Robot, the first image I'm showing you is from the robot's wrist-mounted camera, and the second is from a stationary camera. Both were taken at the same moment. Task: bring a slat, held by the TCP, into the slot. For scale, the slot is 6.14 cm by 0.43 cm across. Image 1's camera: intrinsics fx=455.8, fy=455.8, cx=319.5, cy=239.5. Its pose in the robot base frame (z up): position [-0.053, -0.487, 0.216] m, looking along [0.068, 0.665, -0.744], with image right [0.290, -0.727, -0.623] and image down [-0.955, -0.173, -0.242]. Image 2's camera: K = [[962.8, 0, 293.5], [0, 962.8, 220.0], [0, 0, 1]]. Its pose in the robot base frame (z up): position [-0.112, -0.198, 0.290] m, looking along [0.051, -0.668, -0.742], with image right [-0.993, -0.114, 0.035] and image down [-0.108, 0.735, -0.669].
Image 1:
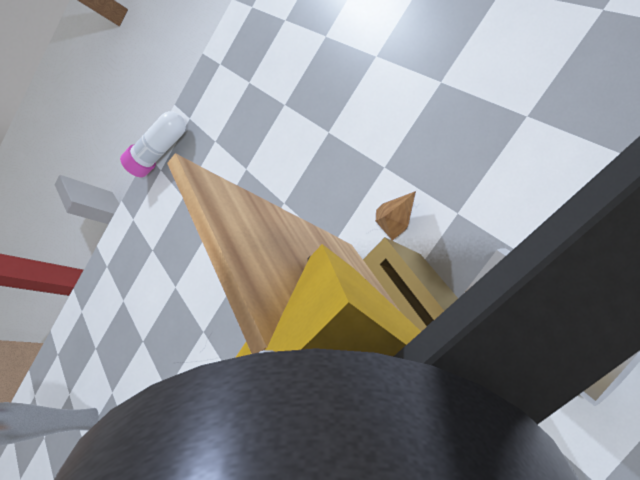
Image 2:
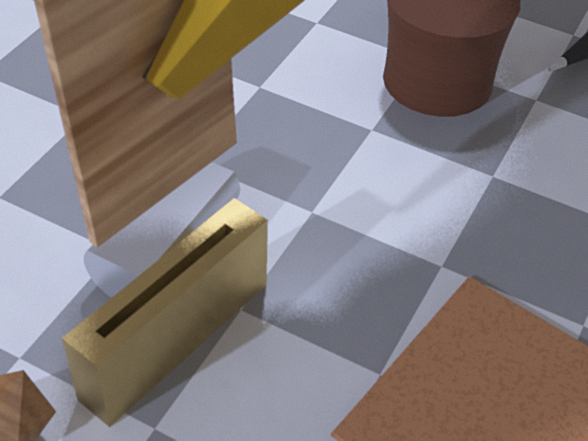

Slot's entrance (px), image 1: (421, 311)
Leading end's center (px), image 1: (390, 305)
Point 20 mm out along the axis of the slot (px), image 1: (397, 304)
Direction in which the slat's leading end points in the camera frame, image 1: [0.58, 0.28, 0.77]
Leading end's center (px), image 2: (167, 190)
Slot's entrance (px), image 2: (168, 277)
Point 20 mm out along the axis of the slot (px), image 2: (164, 238)
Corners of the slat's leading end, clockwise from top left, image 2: (89, 242), (229, 139), (236, 143), (97, 248)
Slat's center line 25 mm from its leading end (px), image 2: (158, 128)
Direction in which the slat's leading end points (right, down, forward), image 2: [0.01, 0.70, 0.71]
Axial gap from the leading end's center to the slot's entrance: 35.7 mm
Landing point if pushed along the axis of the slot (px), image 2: (173, 263)
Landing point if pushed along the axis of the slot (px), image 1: (433, 317)
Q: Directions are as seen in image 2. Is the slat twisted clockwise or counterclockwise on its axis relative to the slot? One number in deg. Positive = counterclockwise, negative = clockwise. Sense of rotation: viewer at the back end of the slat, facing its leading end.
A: -0.4
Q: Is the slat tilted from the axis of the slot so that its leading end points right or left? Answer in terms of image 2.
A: Right
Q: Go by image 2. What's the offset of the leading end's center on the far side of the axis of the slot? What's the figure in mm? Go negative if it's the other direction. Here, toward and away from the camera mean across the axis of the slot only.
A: 5.9
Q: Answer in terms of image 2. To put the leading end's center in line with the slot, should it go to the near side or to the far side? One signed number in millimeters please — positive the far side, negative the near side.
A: -5.9
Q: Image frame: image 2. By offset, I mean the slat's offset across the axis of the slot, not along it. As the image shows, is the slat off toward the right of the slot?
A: Yes
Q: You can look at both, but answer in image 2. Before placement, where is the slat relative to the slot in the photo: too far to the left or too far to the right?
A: It's too far to the right.
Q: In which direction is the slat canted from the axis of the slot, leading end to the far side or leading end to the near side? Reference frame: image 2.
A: Near side
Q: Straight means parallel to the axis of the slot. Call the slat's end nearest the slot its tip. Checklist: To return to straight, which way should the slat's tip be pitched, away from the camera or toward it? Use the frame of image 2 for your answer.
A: The tip should be pitched 2.9° away from the camera.
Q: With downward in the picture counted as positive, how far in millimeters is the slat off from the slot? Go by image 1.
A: +0.9 mm
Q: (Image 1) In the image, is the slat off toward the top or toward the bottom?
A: Bottom
